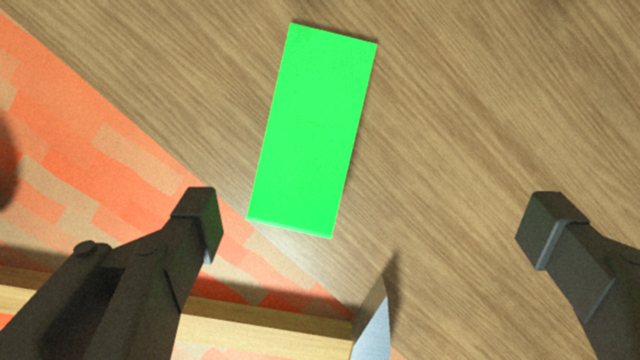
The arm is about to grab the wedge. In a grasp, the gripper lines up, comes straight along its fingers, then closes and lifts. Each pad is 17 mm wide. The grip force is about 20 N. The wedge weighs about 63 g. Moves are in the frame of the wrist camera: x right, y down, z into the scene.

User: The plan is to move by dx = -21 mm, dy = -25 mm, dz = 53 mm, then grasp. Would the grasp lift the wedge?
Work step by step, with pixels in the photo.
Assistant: Open fingertips: (209, 148) and (412, 150)
Their height above the table: 28 mm
Way in: clear.
Between the pads: nothing. They close 5 mm short of it.
Answer: No.
